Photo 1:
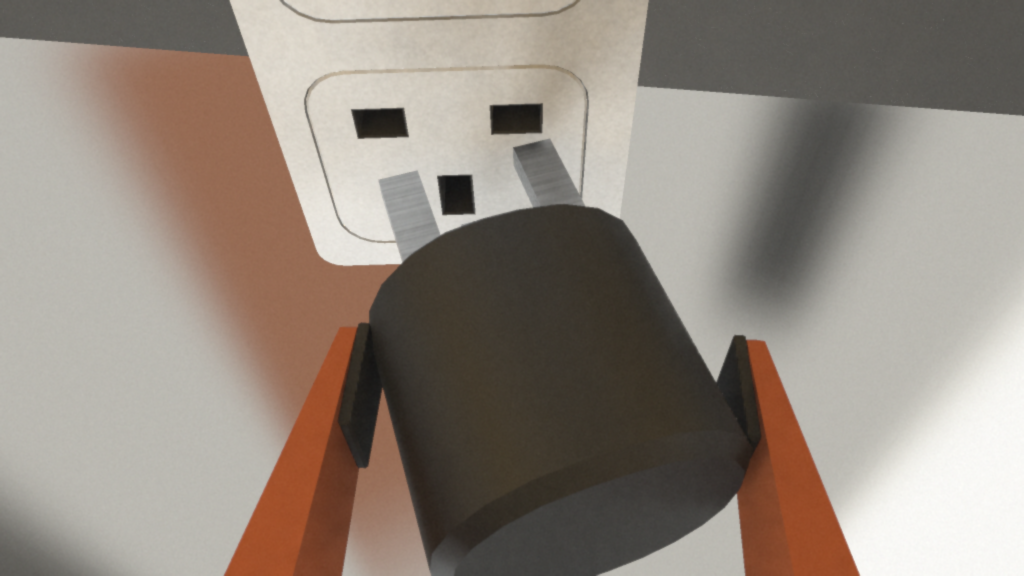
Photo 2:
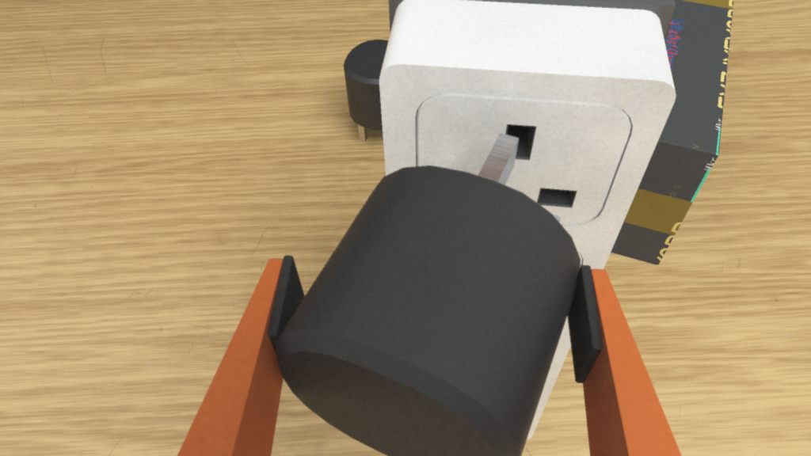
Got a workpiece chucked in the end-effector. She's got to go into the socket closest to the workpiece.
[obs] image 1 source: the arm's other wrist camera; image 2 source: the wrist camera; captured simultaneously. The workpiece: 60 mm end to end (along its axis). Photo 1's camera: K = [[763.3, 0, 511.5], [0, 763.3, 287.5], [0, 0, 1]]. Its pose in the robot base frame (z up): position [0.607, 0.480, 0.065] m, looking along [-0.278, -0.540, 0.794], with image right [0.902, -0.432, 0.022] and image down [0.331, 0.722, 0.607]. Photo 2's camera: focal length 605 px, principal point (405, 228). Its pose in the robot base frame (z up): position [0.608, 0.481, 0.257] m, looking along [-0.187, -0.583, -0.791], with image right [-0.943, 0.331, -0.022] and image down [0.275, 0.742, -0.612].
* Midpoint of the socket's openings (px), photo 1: (453, 164)
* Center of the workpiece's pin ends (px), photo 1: (469, 206)
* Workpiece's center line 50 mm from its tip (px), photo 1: (574, 467)
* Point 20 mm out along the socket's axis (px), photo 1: (450, 254)
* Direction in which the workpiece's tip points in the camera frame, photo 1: [-0.31, -0.76, 0.57]
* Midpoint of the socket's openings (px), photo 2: (514, 166)
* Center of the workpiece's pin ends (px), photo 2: (503, 173)
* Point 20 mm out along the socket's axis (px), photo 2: (512, 236)
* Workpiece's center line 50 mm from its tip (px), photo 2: (409, 370)
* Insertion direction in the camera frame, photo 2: [0.13, -0.79, 0.60]
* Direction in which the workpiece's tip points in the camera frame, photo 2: [0.41, -0.72, 0.56]
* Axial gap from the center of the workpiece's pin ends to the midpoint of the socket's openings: 0.61 cm
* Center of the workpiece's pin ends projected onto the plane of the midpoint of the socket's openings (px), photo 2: (504, 153)
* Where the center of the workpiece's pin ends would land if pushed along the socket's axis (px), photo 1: (470, 180)
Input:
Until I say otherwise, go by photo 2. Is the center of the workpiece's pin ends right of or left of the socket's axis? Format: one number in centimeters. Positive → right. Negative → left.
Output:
-0.22
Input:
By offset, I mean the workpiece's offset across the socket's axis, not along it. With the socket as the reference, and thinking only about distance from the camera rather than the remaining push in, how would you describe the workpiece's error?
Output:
Closer to the camera than the target
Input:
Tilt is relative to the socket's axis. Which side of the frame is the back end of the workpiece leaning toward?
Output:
Left
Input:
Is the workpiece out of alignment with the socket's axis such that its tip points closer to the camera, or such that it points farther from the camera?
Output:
Farther
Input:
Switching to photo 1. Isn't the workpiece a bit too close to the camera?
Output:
No
